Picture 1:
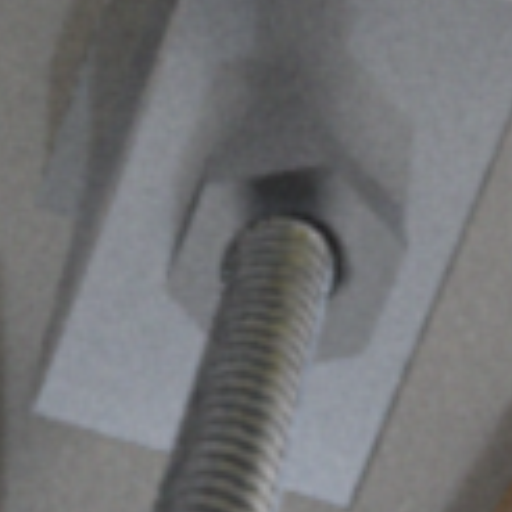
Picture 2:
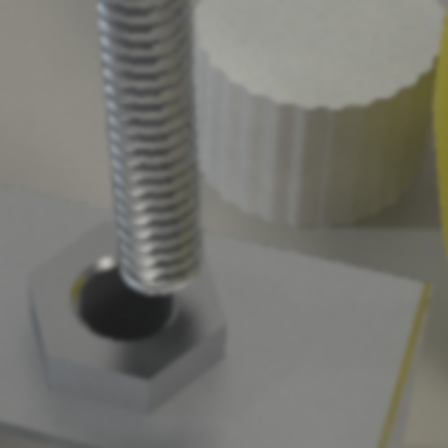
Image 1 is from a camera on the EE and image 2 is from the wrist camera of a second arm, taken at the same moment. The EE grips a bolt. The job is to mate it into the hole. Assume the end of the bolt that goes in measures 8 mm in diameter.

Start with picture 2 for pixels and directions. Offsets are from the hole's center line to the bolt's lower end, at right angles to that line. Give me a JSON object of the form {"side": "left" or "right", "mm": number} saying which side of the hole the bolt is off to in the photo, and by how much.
{"side": "right", "mm": 3.4}

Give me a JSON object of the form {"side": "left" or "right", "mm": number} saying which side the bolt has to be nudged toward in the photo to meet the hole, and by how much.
{"side": "left", "mm": 3.4}

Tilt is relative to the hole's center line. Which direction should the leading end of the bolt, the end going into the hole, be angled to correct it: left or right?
left

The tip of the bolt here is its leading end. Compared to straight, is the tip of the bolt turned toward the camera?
Yes
